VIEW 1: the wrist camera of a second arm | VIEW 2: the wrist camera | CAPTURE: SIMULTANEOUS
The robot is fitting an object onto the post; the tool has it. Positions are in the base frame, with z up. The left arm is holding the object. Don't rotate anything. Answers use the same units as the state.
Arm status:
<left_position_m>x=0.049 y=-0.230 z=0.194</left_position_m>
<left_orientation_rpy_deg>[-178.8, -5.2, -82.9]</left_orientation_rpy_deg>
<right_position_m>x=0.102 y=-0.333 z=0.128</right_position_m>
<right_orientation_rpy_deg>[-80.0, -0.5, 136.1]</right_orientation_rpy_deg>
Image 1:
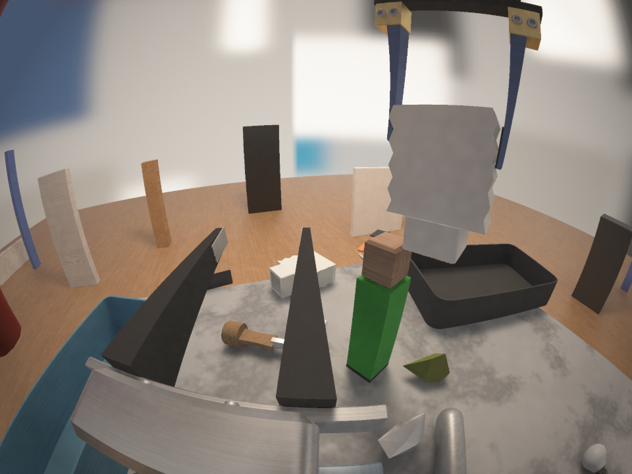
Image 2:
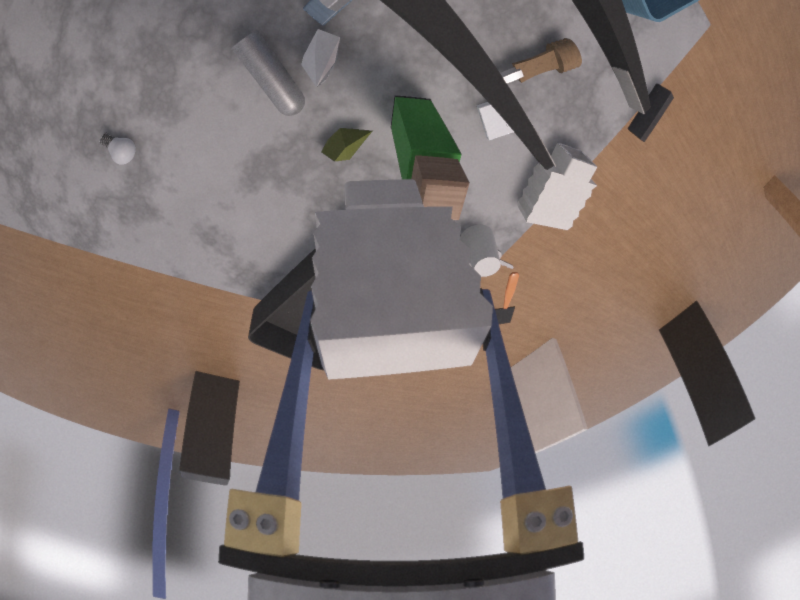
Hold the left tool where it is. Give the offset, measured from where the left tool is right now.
x=0.000 y=0.000 z=0.000
